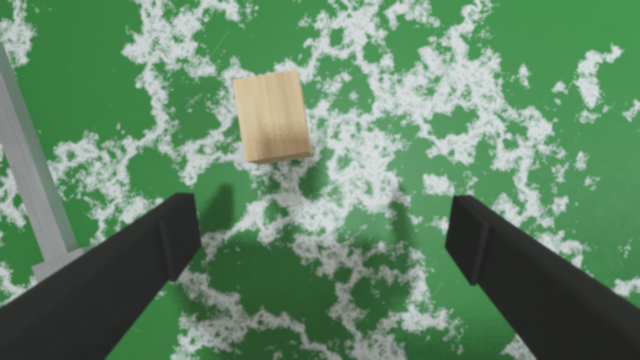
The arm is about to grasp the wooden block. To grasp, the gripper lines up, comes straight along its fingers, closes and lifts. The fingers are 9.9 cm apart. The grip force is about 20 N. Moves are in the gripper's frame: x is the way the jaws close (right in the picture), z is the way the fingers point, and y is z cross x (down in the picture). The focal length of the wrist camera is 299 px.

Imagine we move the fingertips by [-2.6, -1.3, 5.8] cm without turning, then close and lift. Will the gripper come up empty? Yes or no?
No

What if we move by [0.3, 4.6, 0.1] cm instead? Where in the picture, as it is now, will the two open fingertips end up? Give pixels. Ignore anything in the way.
[219, 309] and [438, 312]

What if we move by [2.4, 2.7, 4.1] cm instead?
[277, 228] and [456, 230]

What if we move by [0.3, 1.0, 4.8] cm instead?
[239, 195] and [416, 196]

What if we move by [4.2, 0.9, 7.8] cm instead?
[311, 176] and [463, 177]

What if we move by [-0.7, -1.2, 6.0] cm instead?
[225, 151] and [398, 153]

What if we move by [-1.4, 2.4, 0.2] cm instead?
[175, 267] and [405, 270]
